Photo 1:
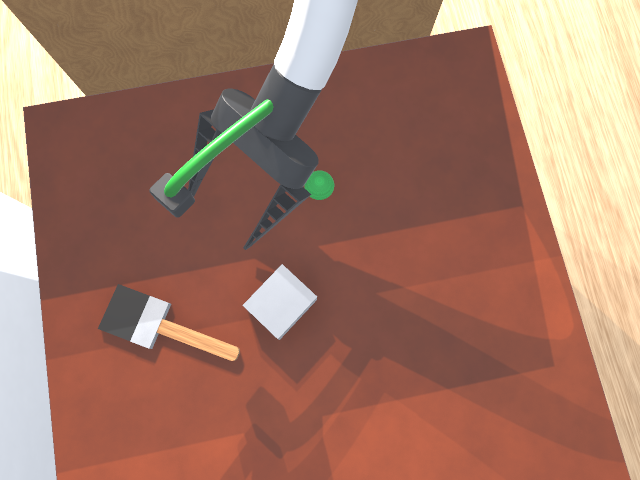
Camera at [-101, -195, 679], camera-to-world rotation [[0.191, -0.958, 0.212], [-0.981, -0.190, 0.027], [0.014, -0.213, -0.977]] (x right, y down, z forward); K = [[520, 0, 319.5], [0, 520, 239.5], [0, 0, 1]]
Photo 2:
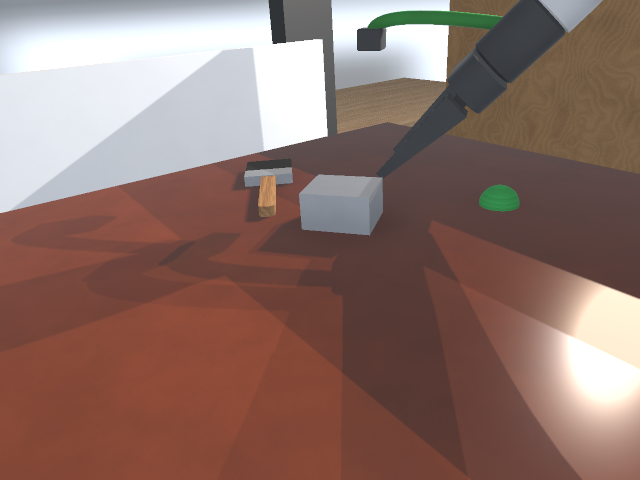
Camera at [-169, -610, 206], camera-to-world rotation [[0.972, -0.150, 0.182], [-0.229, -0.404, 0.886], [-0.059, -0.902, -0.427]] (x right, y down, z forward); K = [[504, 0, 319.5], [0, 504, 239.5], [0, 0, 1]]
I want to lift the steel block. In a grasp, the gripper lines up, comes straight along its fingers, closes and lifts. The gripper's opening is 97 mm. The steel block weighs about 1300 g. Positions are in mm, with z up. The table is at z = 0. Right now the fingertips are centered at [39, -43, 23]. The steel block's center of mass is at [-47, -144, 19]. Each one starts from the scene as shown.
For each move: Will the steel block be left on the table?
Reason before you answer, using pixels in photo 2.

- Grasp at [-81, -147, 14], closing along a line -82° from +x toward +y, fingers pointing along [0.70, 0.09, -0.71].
Open fingertips: [295, 198] and [328, 231]
Their height above the table: 14 mm
Way in: clear.
The fingers overlap it by 20 mm from their tips.
They meet a corner or a slope.
That's too steep for friction to hold.
Answer: Yes.

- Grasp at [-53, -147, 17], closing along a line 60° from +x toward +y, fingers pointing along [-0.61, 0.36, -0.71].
Open fingertips: [324, 226] and [349, 190]
Their height above the table: 17 mm
Way in: clear.
The fingers overlap it by 35 mm from their tips.
Width at the pads: 59 mm
Once gripped, the pads press on it head-on.
Weight: about 1300 g
Center of mass: [342, 203]
The pads can hold that.
Answer: No.

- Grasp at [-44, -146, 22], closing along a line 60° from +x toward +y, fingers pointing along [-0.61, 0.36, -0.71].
Open fingertips: [333, 219] and [357, 184]
Their height above the table: 22 mm
Way in: clear.
The fingers overlap it by 28 mm from their tips.
Width at the pads: 59 mm
Once gripped, the pads press on it head-on.
Weight: about 1300 g
Center of mass: [342, 203]
The pads can hold that.
Answer: No.

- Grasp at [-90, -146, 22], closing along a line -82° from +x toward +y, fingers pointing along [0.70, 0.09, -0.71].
Open fingertips: [287, 193] and [319, 225]
Their height above the table: 22 mm
Way in: clear.
The fingers overlap it by 10 mm from their tips.
They meet a corner or a slope.
That's too steep for friction to hold.
Answer: Yes.

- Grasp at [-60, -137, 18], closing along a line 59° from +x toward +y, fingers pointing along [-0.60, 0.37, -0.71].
Open fingertips: [313, 222] and [341, 188]
Their height above the table: 18 mm
Way in: clear.
The fingers overlap it by 34 mm from their tips.
Width at the pads: 59 mm
Once gripped, the pads press on it head-on.
Weight: about 1300 g
Center of mass: [342, 203]
The pads can hold that.
Answer: No.
